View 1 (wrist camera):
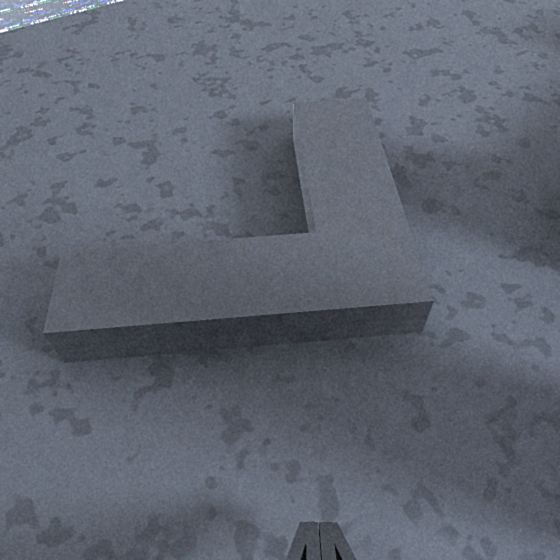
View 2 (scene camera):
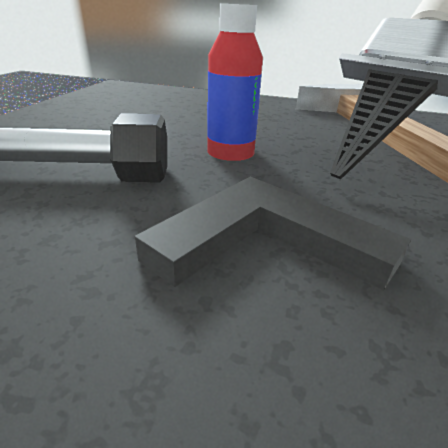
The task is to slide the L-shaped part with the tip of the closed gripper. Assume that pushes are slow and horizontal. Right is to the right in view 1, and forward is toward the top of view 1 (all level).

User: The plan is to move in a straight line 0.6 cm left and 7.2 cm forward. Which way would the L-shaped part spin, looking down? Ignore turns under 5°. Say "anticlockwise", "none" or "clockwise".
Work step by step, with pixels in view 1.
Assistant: The push goes from [318, 532] to [288, 272].
In view 1, it goes mostly up.
The center of mass is at [285, 240]. Projected to the push's height, it's at [285, 233].
The push's line passes through the center of mass.
Pushing up, through the center of mass, slides it with almost no turn.
Answer: none

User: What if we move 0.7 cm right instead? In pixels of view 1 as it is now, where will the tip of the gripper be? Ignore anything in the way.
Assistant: [352, 532]
